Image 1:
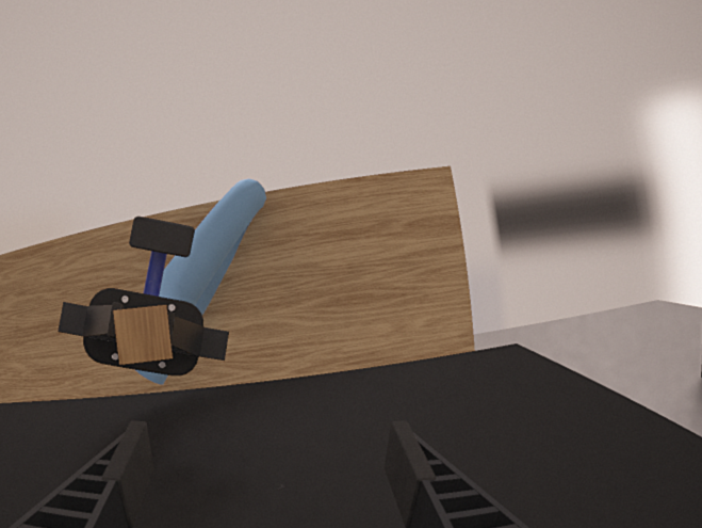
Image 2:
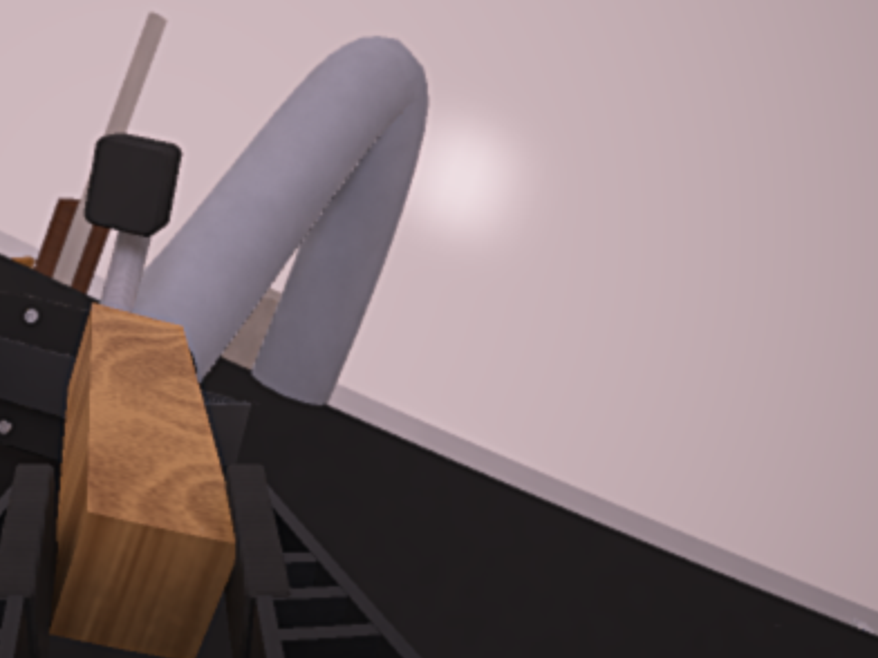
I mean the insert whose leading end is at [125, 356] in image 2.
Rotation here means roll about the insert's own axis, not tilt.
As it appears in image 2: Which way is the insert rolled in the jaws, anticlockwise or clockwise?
Clockwise

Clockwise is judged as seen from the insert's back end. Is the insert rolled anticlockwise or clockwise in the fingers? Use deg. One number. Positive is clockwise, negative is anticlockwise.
16

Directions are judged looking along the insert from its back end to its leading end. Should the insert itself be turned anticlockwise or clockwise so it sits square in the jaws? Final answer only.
Anticlockwise
